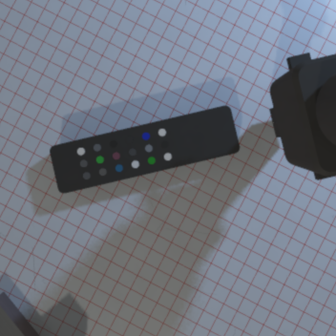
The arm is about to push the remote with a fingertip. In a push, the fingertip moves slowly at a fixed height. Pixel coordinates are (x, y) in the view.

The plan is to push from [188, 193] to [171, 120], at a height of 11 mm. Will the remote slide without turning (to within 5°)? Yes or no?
No
